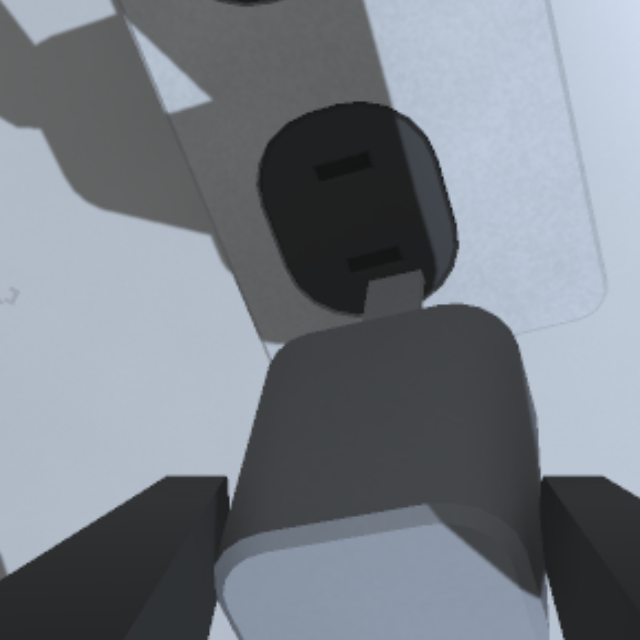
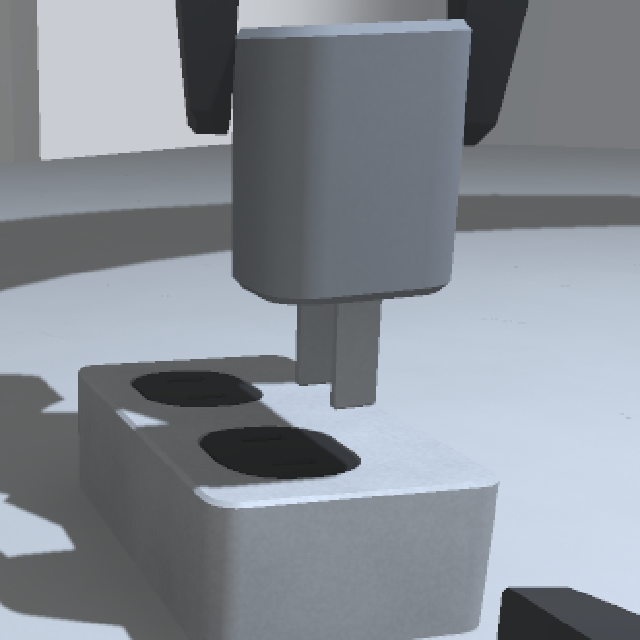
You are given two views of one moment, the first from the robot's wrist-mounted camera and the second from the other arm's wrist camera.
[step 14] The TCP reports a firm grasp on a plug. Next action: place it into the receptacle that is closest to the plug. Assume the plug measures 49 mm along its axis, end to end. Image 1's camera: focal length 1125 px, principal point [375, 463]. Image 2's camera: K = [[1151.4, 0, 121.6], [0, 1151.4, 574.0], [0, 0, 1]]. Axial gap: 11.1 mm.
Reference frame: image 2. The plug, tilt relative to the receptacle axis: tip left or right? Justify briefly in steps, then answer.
Tip at [333, 395]
30 mm back along its center line: [343, 177]
If it were straight, that would be at [350, 177]
The difference has a component of 7.9 px left
At about 7.55 px/mm, that's 7.9 / 7.55 = 1.0 mm
Its back end leans asin(1.0 / 30) = 2° that way, so its tip points right
=> Right
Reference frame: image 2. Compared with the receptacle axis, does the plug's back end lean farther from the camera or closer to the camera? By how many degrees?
Closer, 2°
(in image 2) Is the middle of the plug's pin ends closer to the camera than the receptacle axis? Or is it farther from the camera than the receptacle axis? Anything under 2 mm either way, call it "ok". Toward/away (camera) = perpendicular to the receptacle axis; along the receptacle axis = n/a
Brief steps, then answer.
Image 2: tip at [333, 395], receptacle at [277, 449]
Image 1: tip at [411, 324], receptacle at [359, 216]
Let g be the gap along the axis, d the offset away from image 2's camera, and s the offset to the right in image 2
s ≈ 7.8 mm
In image 2 it looks 8.3 mm out along the axis: 0.96 g + 0.29 d - 0.01 s = 8.3
In image 1 it looks 11.8 mm out along the axis: 0.42 g - 0.91 d + 0.01 s = 11.8
Solving: g = 11.1 mm, d = -7.8 mm
=> Closer
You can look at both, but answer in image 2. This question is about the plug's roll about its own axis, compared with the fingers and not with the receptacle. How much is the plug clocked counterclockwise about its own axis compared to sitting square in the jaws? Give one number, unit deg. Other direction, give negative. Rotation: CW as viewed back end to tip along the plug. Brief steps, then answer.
Across its tip, its midline runs from [313, 397] to [353, 392]
Square in the fingers, that would run from [311, 395] to [355, 394]
So it's rolled about 17° counterclockwise
=> 17
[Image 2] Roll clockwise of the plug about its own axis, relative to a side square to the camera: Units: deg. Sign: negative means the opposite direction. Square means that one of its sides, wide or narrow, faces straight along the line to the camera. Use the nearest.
-25
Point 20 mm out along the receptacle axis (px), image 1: [349, 294]
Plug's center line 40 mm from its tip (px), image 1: [388, 555]
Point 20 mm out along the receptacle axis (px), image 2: [284, 321]
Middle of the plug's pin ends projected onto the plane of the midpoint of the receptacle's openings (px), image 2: [328, 468]
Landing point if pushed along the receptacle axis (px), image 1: [412, 281]
